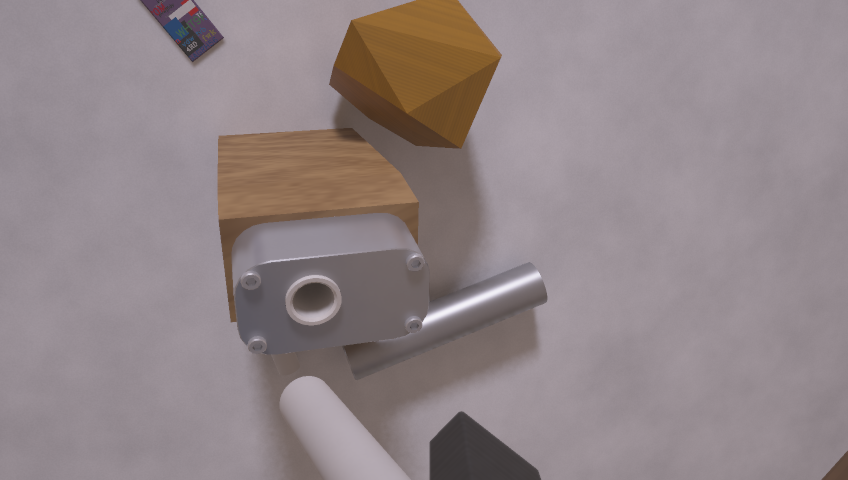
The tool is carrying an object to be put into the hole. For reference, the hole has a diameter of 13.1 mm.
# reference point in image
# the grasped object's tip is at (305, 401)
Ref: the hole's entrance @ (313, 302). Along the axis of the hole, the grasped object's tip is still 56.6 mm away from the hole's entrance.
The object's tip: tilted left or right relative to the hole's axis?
Left
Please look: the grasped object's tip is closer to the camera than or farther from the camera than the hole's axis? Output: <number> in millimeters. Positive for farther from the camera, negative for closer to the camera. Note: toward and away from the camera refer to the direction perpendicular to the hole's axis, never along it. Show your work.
Tip at (305, 401), hole at (313, 302)
Gap along the axis ≈ 56.6 mm
Pushed straight in, it lands at (283, 280)
Its miss has a component of 28.1 px closer to the camera
Scale that way ≈ 2.75 px/mm
Offset = 28.1 / 2.75 = 10.2 mm
Answer: -10.2
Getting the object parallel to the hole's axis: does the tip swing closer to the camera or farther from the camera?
Closer
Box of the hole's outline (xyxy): [292, 284, 334, 319]
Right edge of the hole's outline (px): (334, 297)
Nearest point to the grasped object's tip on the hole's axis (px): (344, 425)
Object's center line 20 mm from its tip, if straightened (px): (317, 463)
